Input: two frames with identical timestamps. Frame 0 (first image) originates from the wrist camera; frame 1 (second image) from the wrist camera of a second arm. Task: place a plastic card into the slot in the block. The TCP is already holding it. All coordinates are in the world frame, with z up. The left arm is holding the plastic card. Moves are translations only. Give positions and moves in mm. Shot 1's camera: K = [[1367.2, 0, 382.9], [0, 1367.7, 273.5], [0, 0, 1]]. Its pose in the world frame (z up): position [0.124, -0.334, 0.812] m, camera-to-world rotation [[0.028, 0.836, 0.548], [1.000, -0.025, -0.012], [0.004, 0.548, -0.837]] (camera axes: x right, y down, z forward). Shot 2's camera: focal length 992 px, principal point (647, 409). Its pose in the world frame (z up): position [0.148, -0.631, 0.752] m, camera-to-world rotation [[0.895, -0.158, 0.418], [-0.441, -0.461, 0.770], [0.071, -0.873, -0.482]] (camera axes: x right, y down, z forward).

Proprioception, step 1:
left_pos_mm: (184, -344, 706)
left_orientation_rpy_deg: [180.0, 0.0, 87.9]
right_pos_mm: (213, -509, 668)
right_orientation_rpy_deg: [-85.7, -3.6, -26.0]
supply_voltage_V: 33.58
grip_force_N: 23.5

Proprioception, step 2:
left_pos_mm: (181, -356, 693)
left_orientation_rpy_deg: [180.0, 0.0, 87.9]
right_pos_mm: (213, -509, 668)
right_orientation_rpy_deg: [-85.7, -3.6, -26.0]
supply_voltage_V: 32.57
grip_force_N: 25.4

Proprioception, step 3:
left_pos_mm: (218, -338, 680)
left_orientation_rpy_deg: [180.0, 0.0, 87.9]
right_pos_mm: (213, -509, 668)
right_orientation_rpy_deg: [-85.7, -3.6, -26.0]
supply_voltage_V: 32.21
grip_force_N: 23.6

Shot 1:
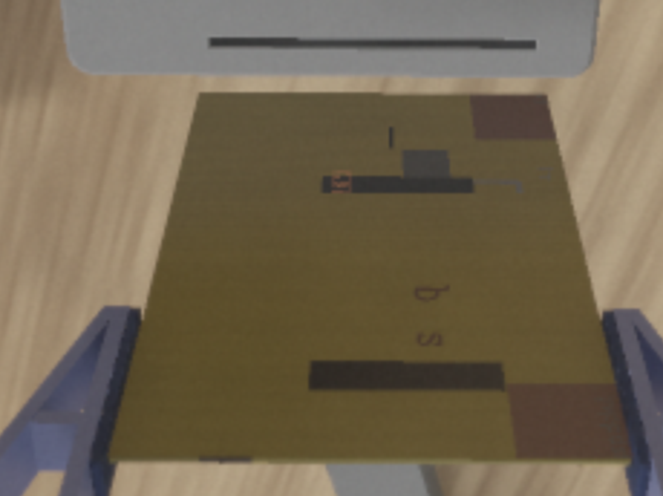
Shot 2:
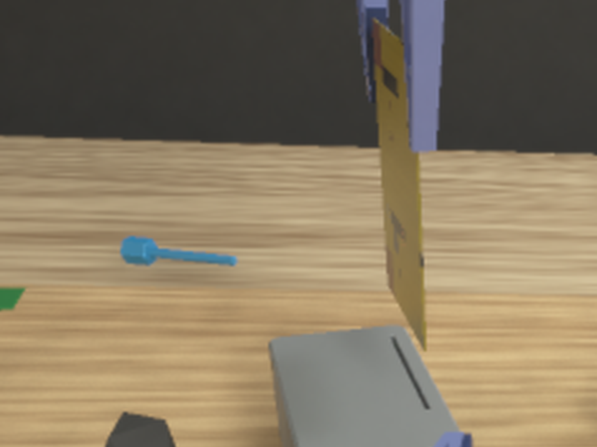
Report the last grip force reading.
23.6 N

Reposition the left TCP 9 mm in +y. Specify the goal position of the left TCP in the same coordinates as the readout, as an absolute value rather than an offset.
(218, -329, 680)

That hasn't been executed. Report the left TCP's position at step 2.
(181, -356, 693)
